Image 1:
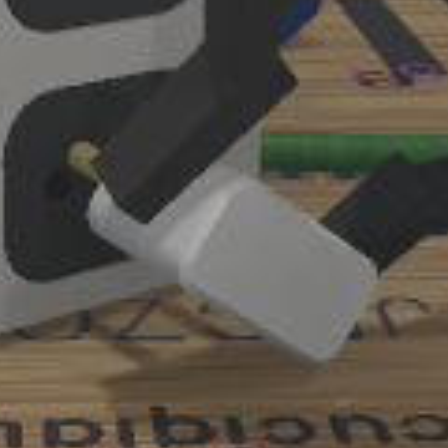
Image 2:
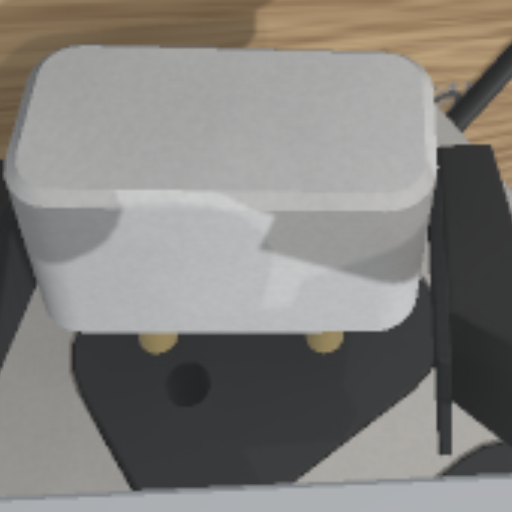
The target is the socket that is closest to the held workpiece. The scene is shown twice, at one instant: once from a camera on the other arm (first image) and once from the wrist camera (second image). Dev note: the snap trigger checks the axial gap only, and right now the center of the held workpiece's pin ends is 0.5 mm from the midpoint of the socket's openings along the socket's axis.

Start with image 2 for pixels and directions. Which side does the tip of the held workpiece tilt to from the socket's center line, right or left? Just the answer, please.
left

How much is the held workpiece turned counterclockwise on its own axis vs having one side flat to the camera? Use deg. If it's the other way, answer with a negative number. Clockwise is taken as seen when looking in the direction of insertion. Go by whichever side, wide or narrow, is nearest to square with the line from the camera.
-8

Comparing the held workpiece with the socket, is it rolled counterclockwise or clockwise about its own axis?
clockwise

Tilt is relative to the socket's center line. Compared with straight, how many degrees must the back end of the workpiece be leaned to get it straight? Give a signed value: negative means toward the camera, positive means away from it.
-4°

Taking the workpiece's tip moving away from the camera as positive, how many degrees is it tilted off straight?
-4°
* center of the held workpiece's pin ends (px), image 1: (117, 179)
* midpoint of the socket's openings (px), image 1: (106, 175)
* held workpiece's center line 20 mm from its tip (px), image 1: (191, 222)
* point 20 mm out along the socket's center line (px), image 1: (187, 210)
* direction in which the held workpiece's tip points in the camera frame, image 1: [-0.57, -0.34, 0.74]
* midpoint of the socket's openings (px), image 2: (260, 335)
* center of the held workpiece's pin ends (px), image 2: (242, 337)
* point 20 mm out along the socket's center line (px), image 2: (250, 260)
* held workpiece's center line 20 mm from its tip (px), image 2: (237, 248)
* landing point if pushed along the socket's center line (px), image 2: (242, 339)
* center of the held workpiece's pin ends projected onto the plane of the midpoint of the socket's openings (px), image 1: (115, 178)

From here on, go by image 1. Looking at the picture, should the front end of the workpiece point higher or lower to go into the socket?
lower

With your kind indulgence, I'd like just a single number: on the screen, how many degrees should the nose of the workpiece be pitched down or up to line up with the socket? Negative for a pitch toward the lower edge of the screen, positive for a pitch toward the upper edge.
-4°
